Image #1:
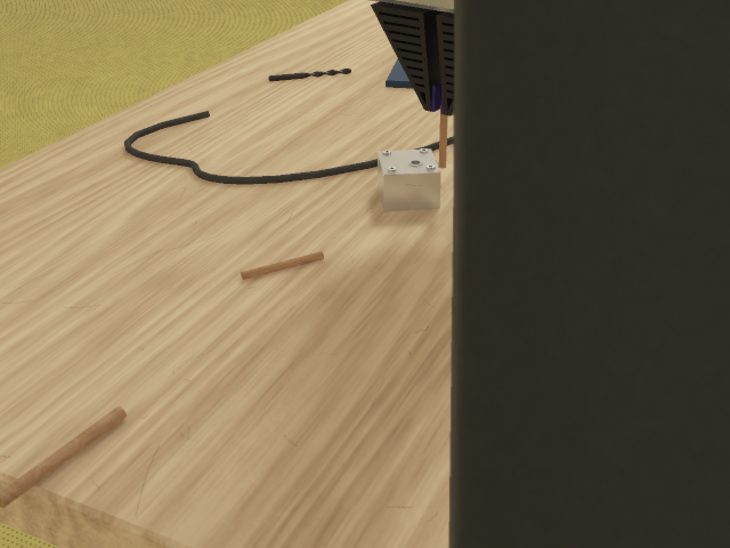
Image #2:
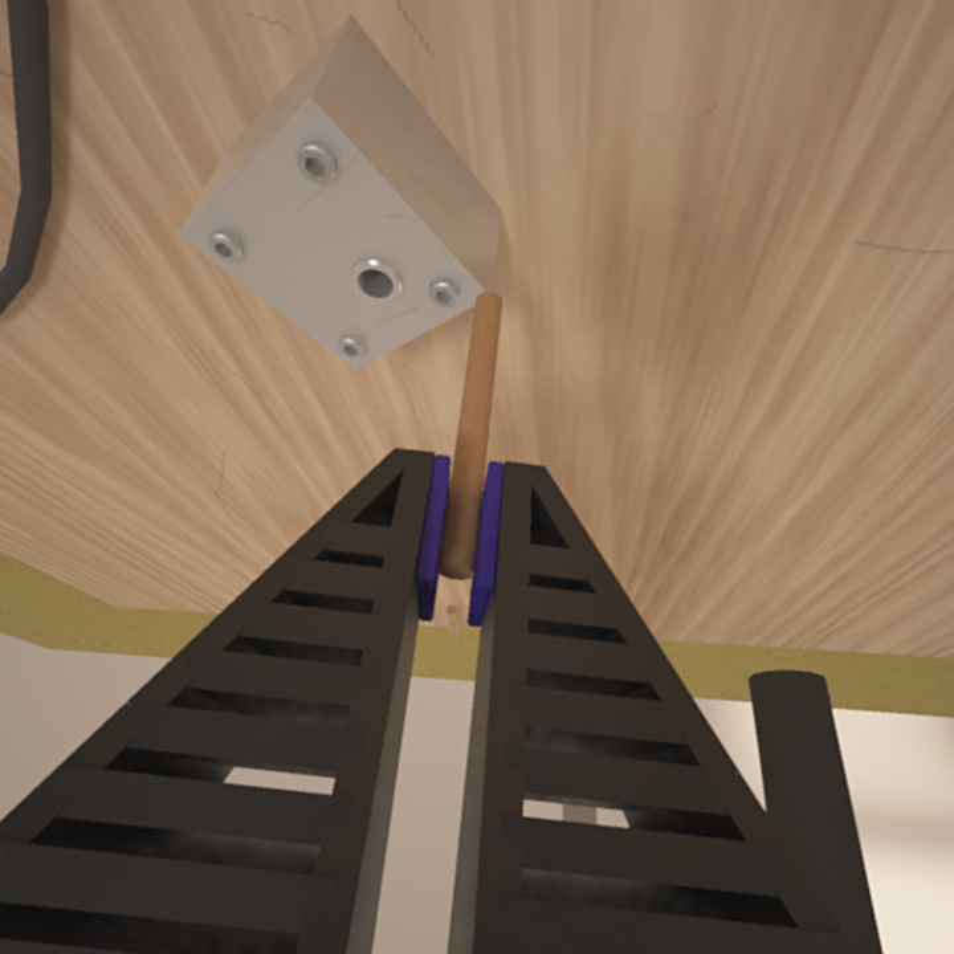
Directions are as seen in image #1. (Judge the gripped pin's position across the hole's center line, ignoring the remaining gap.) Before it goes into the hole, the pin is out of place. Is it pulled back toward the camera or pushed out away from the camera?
Pulled back
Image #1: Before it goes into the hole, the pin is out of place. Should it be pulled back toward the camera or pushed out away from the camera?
Pushed out
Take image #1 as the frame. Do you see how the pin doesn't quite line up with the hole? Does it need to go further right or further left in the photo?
It needs to go further left.
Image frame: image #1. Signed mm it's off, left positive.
-16.1 mm
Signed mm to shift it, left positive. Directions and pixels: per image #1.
16.1 mm
